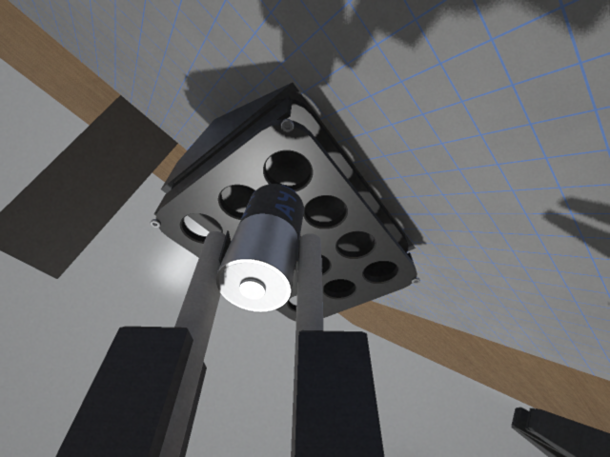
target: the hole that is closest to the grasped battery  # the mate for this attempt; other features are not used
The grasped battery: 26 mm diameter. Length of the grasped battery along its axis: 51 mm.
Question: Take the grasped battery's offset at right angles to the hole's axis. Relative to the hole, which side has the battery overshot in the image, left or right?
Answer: Left
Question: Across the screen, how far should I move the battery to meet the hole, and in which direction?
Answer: 3.6 mm to the right
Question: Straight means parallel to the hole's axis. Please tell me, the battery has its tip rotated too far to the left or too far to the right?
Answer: Too far to the right.
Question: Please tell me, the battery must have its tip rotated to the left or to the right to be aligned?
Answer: To the left.
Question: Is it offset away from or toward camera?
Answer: Toward
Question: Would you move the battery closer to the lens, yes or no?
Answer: No
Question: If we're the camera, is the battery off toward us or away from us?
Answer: toward us
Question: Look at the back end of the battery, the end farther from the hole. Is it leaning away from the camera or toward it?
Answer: Toward it
